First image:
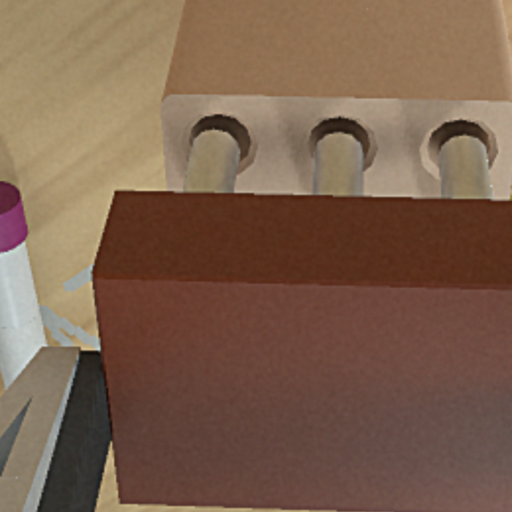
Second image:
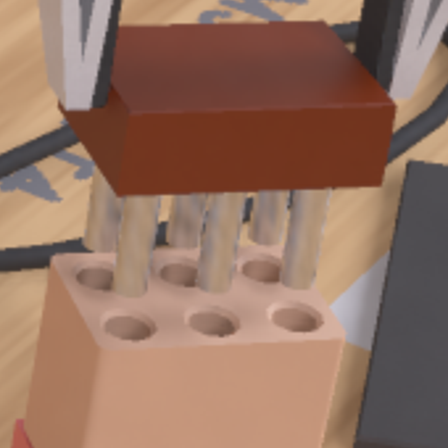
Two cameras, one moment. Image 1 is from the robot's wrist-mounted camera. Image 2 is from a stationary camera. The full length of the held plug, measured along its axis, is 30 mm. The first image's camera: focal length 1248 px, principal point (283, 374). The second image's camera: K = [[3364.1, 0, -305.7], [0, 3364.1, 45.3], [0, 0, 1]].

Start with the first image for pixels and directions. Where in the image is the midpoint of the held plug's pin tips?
(337, 206)
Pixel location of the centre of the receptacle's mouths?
(337, 197)
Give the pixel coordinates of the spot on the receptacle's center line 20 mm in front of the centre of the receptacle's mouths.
(333, 322)
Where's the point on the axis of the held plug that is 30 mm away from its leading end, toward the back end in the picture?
(331, 404)
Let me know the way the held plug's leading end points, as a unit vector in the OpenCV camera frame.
[0.05, -0.64, 0.77]
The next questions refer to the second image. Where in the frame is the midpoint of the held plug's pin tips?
(197, 262)
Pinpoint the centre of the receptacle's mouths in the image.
(197, 295)
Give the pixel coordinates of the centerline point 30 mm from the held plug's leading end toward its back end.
(230, 66)
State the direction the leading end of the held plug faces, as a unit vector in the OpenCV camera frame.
[-0.08, 0.89, 0.44]
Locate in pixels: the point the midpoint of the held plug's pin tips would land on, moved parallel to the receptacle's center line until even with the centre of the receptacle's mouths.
(192, 288)
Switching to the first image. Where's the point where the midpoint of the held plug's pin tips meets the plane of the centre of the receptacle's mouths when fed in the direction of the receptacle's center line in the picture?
(337, 183)
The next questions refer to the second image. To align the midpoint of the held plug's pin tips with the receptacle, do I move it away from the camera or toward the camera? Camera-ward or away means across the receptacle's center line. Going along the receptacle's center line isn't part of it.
toward
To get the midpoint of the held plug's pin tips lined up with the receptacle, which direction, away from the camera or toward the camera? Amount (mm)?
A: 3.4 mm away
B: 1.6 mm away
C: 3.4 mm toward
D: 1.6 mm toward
D
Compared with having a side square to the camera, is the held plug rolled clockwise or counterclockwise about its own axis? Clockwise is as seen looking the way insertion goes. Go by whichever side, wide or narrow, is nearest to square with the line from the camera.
counterclockwise
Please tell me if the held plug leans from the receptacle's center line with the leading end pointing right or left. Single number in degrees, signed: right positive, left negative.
1
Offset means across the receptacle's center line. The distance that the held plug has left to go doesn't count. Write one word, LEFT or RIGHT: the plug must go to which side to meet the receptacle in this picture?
RIGHT
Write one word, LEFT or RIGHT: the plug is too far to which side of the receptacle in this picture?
LEFT
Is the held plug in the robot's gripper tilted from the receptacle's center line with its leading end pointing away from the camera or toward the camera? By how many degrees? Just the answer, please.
toward, 3 degrees
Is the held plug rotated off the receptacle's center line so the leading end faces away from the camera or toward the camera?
toward
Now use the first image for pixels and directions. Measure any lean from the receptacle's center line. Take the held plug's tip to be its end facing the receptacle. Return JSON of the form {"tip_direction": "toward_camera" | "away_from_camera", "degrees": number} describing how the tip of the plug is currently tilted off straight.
{"tip_direction": "away_from_camera", "degrees": 3}
